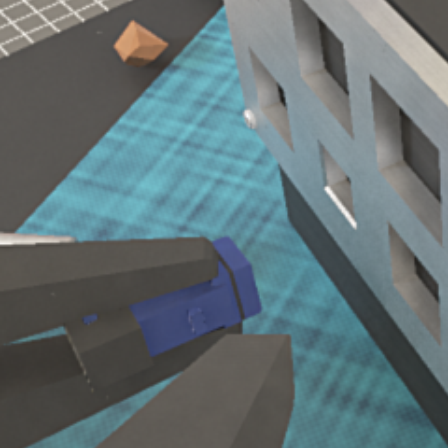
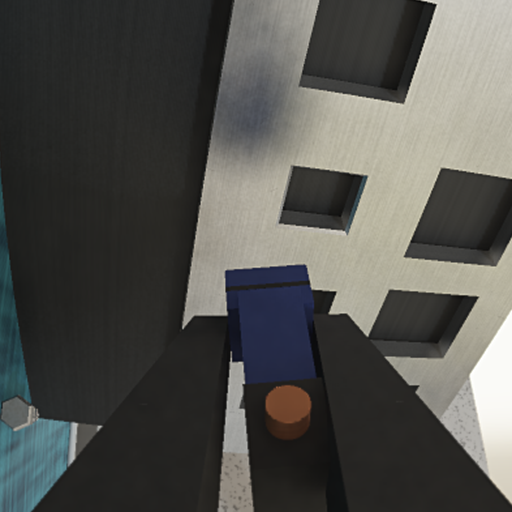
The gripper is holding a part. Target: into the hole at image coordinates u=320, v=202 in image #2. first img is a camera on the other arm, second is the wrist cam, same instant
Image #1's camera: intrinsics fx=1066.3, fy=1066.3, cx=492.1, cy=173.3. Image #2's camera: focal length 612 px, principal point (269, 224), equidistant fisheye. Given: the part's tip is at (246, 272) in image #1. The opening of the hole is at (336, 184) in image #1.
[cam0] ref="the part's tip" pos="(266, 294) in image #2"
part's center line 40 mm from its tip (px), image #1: (96, 335)
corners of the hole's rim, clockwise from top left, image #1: (318, 141), (349, 180), (354, 225), (325, 187)
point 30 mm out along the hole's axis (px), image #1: (232, 228)
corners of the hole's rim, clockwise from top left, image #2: (293, 168), (364, 177), (345, 233), (278, 225)
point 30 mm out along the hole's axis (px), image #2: (339, 290)
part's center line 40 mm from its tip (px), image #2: (288, 469)
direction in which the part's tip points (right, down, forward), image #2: [-0.09, -0.63, 0.77]
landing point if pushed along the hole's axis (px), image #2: (258, 204)
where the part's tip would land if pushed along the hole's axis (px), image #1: (346, 228)
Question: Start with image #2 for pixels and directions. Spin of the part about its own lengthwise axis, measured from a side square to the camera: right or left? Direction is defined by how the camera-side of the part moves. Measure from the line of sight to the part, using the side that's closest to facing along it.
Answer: right
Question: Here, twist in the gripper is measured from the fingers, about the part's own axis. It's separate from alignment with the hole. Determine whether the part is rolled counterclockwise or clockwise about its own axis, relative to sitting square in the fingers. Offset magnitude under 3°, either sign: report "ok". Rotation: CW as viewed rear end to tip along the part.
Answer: ok
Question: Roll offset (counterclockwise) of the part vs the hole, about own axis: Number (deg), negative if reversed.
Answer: 12
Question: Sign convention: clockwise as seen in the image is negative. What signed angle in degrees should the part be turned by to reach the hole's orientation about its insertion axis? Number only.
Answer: -12
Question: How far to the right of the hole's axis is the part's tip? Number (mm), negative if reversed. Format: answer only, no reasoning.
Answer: -14.9
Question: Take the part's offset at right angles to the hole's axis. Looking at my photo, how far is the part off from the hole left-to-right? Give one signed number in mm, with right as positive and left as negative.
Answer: -14.9 mm
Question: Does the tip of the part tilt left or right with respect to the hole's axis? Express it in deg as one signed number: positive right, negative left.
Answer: -2
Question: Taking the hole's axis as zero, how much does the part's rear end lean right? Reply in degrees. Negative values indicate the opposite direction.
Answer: 2
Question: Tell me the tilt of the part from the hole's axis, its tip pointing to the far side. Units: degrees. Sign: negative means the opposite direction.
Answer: -1
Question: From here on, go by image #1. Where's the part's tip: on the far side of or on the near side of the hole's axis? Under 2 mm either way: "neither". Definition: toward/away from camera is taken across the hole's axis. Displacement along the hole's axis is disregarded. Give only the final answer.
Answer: far side
